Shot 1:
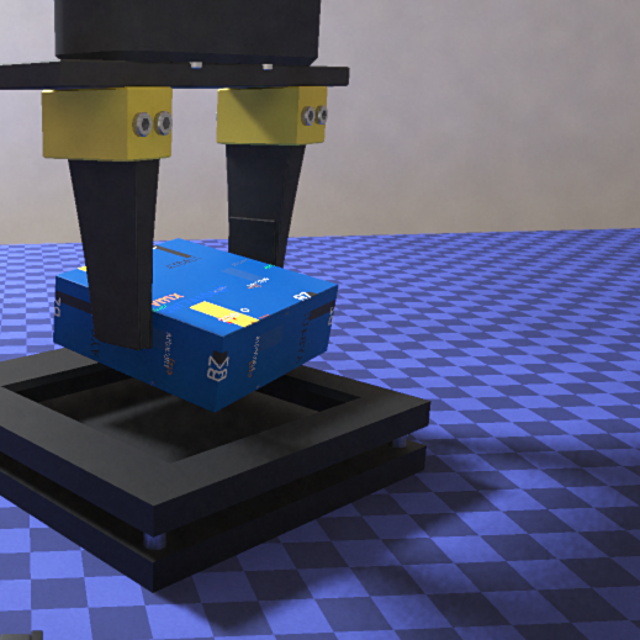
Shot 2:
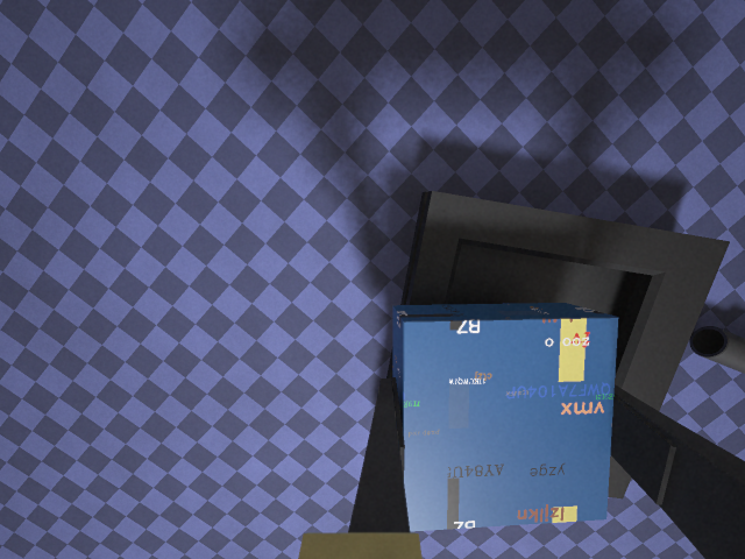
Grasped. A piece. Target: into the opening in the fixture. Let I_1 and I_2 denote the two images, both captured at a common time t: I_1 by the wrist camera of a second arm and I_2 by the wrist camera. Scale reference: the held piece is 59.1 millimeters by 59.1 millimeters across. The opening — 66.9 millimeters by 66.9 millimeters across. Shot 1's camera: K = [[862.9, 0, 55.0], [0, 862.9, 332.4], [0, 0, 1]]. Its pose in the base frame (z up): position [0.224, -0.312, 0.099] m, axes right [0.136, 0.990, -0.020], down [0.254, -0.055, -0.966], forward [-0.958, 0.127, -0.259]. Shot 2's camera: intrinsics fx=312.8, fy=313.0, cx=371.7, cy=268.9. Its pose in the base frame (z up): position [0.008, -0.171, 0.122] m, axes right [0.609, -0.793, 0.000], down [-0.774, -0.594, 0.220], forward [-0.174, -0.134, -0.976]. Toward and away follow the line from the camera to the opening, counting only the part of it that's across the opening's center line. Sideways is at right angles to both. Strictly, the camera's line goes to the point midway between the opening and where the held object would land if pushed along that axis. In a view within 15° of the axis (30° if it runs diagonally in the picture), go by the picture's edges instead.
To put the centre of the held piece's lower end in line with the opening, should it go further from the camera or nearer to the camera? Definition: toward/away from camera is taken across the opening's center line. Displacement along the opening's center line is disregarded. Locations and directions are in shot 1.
nearer

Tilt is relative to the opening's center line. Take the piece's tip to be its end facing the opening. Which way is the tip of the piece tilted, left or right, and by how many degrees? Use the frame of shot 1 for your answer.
Left, 4.5 degrees

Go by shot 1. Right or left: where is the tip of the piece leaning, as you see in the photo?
left

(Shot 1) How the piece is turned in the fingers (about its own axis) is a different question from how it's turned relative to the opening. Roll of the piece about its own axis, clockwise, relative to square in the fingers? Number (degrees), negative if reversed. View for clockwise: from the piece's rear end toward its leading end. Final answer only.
-0.3

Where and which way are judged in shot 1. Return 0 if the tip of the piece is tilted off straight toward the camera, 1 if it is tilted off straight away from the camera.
1

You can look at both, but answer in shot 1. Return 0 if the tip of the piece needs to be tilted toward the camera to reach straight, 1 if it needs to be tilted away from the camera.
0

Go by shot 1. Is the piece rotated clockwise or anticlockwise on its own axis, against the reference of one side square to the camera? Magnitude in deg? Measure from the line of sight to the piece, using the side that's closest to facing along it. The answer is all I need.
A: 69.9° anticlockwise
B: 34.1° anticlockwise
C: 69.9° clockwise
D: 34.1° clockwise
D

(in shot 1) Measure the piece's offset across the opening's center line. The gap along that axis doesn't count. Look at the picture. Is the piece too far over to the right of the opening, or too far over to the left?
right

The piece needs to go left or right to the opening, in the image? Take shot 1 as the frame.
Left

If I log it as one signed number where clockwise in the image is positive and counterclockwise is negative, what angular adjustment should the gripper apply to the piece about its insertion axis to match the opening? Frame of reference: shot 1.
9.3°

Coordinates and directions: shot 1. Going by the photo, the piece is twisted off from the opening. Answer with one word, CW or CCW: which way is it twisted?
CCW

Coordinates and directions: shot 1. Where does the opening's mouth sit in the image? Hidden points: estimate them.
(175, 391)

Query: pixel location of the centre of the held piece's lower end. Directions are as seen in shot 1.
(190, 347)

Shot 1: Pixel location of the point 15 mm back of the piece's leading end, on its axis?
(195, 301)

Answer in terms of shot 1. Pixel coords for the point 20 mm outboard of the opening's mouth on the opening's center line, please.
(176, 322)

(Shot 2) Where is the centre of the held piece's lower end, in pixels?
(478, 389)

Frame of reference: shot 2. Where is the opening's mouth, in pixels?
(534, 352)

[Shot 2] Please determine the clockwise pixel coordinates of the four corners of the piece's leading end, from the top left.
(392, 305), (565, 302), (557, 466), (392, 474)

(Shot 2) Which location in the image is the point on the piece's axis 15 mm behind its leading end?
(498, 412)

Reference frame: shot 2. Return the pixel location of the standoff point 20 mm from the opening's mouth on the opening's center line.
(568, 384)

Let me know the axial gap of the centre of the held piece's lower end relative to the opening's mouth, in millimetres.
6 mm

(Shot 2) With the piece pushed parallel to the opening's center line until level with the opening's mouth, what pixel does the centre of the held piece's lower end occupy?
(472, 378)

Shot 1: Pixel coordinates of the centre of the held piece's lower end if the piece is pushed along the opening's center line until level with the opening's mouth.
(189, 367)
